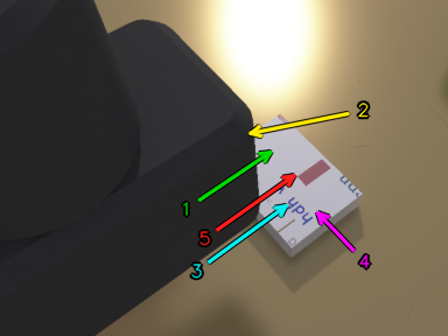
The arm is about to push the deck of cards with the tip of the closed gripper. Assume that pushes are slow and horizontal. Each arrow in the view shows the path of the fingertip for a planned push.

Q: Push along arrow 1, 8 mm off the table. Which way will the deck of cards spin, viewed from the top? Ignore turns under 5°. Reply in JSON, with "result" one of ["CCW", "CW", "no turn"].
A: {"result": "CW"}
